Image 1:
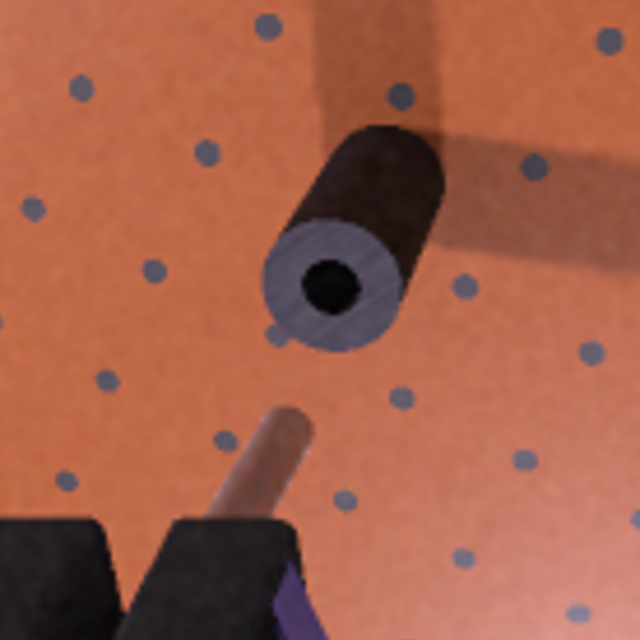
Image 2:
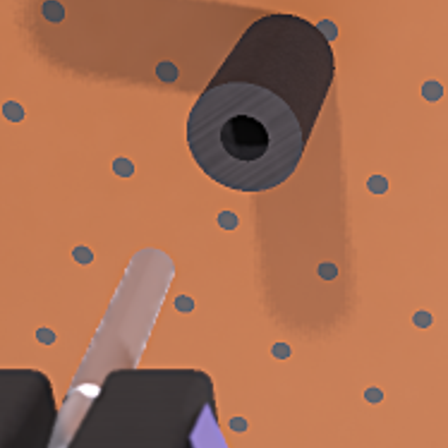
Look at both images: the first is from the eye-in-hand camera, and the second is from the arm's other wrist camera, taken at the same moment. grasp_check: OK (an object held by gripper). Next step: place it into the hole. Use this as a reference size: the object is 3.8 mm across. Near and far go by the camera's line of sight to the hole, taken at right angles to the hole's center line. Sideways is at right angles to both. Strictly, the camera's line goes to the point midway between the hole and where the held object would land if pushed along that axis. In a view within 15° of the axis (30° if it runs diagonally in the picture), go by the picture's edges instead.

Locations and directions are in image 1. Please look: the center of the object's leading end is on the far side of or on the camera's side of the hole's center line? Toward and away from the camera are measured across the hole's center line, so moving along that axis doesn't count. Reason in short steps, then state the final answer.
Image 1: leading end at (289,426), hole at (331,287)
Image 2: leading end at (153,265), hole at (244,138)
Let g be the gap along the axis, d the offset away from image 1's camera, and s the offset to the right in image 1
s ≈ 1.7 mm
In image 1 it looks 9.9 mm out along the axis: 0.44 g + 0.9 d - 0.01 s = 9.9
In image 2 it looks 13.6 mm out along the axis: 0.41 g - 0.91 d + 0.04 s = 13.6
Solving: g = 27.6 mm, d = -2.5 mm
Final answer: camera's side
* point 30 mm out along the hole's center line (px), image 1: (245,462)
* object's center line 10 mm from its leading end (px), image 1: (246,502)
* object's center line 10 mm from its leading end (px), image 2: (128,322)
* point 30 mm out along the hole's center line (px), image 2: (175,265)
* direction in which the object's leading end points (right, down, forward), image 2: [-0.06, -0.50, 0.86]
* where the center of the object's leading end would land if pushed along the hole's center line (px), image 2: (220,150)
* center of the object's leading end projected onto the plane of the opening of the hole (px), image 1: (361,272)

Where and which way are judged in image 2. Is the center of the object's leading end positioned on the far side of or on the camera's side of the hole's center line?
far side

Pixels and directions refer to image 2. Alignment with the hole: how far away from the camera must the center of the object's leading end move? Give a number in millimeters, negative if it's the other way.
-2.6
